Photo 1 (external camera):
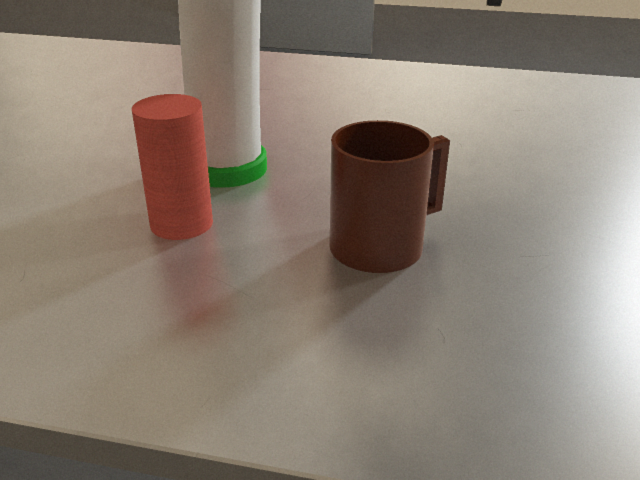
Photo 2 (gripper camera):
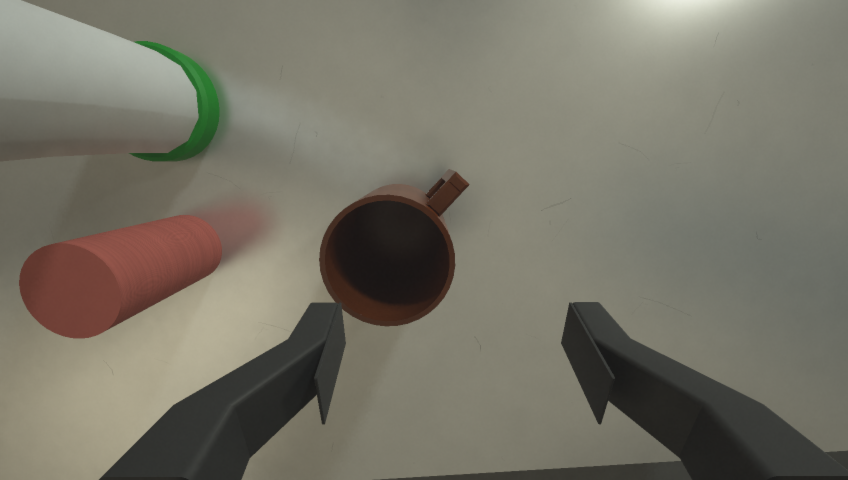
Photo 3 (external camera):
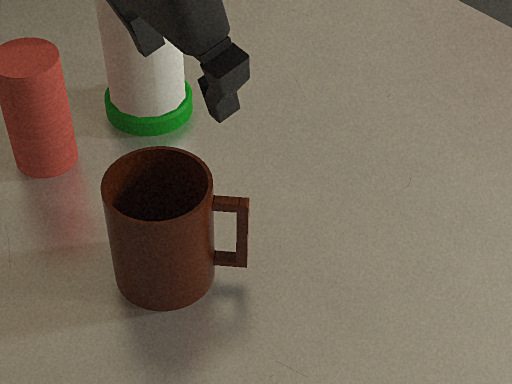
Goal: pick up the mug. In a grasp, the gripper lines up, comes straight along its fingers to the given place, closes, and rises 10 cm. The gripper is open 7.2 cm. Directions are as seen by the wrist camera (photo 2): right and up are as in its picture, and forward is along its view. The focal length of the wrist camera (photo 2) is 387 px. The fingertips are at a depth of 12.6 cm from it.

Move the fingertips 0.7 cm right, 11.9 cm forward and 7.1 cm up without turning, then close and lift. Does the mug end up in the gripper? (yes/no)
no
